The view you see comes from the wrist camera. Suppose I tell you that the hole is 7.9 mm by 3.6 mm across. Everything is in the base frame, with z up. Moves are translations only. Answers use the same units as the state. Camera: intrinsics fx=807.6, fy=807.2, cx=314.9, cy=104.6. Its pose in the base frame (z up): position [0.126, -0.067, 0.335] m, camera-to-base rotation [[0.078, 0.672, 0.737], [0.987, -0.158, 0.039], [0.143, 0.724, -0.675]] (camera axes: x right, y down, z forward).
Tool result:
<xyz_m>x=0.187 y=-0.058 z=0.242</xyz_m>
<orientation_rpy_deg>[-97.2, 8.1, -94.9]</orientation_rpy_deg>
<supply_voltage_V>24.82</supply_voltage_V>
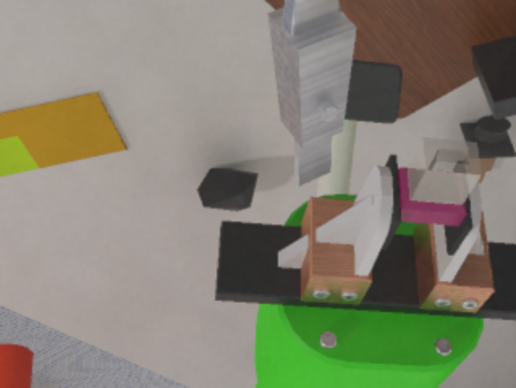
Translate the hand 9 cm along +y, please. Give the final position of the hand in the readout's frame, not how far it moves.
x=0.187 y=0.032 z=0.242
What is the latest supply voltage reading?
24.82 V
